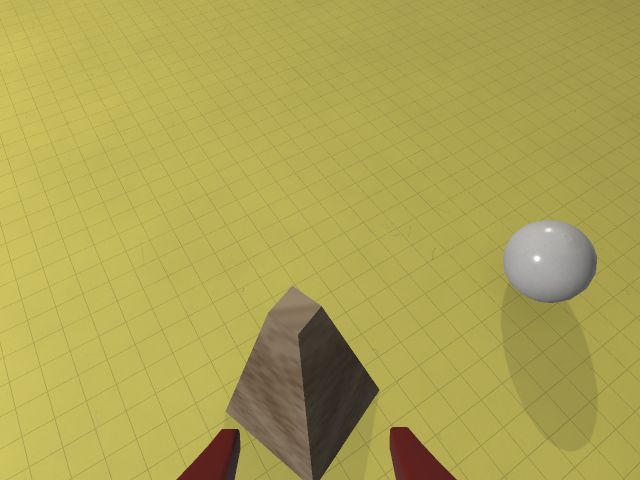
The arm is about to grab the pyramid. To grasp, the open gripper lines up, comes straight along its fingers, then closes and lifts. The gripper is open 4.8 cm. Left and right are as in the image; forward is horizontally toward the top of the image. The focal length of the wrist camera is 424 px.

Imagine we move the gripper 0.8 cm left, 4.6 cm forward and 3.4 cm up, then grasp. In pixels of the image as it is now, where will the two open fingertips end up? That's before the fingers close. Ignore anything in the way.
(215, 260) and (368, 259)

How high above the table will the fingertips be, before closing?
6.4 cm

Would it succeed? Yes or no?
Yes

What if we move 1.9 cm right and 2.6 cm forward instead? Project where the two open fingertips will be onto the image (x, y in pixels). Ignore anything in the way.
(300, 359) and (435, 358)

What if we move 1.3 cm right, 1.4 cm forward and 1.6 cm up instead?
(280, 380) and (435, 379)

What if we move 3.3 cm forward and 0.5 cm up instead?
(247, 335) and (383, 333)
